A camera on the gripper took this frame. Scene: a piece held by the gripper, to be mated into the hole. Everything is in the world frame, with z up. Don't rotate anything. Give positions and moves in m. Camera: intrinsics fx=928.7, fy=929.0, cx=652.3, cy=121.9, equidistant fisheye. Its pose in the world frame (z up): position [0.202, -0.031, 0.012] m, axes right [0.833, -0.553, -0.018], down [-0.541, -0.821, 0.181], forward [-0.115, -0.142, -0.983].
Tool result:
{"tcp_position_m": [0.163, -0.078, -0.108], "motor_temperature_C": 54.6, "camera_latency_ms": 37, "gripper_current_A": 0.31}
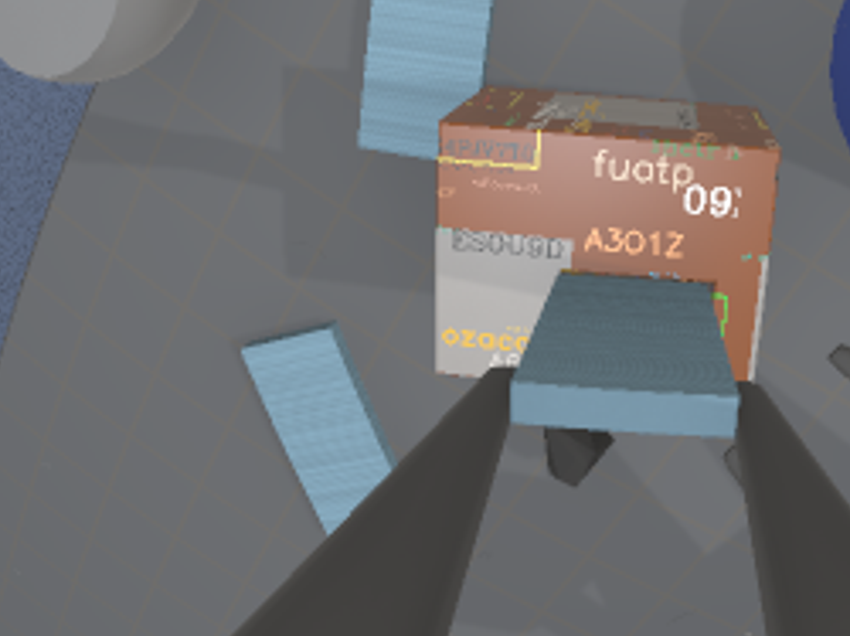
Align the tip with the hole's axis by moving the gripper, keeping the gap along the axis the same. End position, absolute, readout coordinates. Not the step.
[0.163, -0.079, -0.108]
